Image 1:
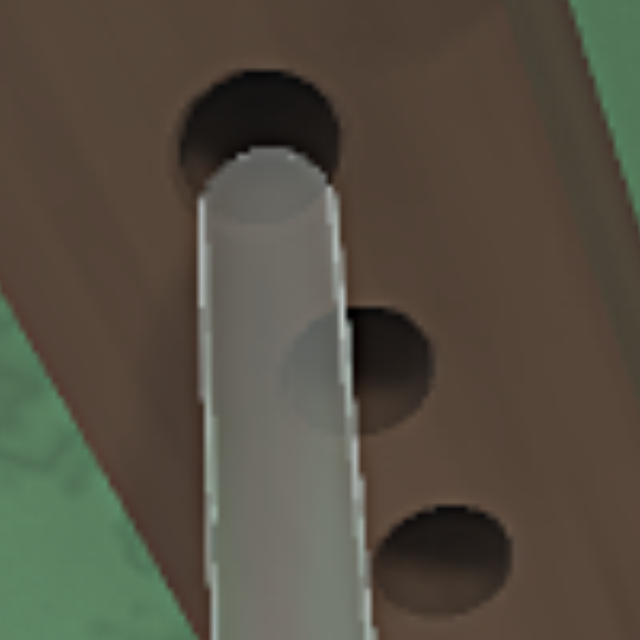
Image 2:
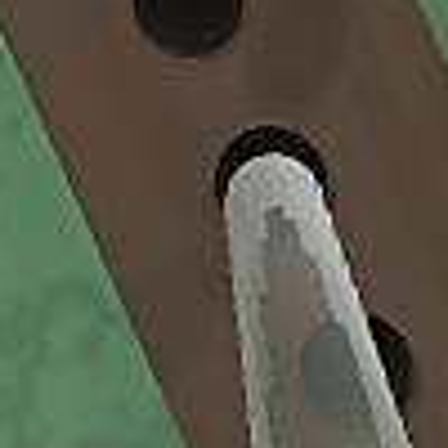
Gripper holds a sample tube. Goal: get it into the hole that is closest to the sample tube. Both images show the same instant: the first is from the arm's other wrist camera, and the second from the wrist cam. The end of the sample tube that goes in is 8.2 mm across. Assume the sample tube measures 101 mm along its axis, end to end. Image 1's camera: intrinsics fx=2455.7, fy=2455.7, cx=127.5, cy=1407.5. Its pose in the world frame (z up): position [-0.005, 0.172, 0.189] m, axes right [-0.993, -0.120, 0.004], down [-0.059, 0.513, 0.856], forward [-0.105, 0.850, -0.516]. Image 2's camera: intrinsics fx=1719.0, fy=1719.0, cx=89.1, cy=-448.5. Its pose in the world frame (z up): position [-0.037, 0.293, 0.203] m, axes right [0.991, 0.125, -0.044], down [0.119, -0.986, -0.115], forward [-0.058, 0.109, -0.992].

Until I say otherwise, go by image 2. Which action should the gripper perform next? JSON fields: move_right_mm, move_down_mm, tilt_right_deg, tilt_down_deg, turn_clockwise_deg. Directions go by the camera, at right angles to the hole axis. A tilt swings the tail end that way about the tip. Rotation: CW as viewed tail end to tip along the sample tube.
{"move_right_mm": 0.2, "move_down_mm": -0.1, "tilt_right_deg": 0, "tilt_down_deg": 0, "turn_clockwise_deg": 0}
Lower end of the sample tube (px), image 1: [266, 209]
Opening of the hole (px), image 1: [261, 156]
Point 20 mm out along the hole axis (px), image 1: [272, 369]
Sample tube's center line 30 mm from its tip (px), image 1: [287, 554]
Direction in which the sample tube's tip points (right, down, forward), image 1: [-0.01, -0.86, 0.52]
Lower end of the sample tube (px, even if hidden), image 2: [273, 203]
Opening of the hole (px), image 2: [271, 186]
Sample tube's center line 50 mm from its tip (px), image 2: [328, 443]
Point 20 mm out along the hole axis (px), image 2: [287, 253]
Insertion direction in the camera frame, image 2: [0.04, 0.12, 0.99]
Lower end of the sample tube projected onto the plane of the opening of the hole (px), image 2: [269, 187]
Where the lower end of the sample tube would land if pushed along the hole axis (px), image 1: [263, 155]
